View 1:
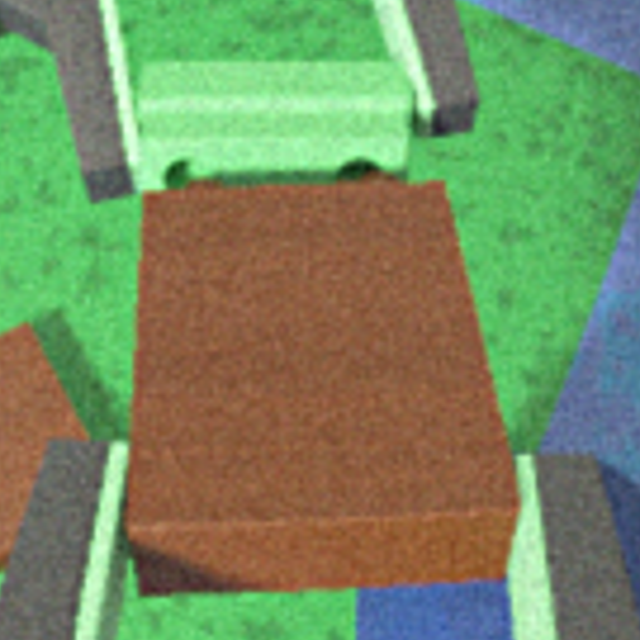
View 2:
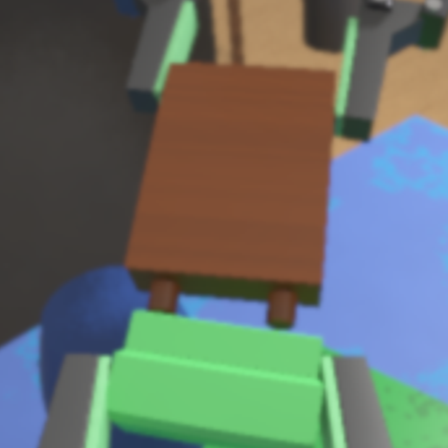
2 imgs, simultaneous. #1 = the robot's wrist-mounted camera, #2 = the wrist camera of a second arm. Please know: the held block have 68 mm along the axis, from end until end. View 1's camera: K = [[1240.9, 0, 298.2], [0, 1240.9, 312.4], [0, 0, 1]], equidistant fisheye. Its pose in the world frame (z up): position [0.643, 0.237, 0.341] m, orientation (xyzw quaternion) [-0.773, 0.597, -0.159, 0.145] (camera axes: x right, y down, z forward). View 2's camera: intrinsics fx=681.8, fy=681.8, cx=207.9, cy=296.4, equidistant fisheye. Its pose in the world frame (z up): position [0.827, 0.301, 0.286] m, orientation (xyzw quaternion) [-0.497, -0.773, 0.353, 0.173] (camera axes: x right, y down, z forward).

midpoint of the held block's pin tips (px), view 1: (291, 188)
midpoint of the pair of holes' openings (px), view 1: (274, 179)
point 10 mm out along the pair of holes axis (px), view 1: (273, 217)
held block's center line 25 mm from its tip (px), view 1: (301, 300)
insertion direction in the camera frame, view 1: [-0.01, -0.64, 0.77]
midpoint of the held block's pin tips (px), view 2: (219, 320)
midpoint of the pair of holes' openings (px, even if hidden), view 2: (229, 332)
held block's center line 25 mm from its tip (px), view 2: (234, 220)
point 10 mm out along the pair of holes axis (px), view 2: (237, 289)
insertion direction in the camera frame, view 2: [-0.18, 0.93, -0.31]
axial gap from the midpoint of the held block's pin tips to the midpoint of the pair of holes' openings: 2 mm
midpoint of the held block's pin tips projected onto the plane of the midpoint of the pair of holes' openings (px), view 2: (217, 331)
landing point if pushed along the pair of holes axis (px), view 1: (291, 180)
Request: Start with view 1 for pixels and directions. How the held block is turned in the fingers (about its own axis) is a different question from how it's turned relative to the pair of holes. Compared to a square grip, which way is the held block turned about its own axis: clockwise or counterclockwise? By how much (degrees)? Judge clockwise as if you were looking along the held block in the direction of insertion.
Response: 0 degrees
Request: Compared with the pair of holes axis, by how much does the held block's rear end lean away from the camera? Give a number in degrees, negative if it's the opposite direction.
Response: +3
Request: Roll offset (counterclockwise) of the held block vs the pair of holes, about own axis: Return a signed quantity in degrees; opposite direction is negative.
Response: 0
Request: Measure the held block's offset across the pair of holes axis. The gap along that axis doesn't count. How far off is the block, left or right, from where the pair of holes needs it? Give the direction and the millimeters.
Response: 3 mm right
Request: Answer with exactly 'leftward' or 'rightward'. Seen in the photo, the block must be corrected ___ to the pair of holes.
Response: leftward
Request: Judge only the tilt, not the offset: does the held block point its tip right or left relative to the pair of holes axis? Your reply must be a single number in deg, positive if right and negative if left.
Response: -3
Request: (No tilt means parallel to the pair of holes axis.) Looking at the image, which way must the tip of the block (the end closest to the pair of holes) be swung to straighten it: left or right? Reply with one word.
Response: right
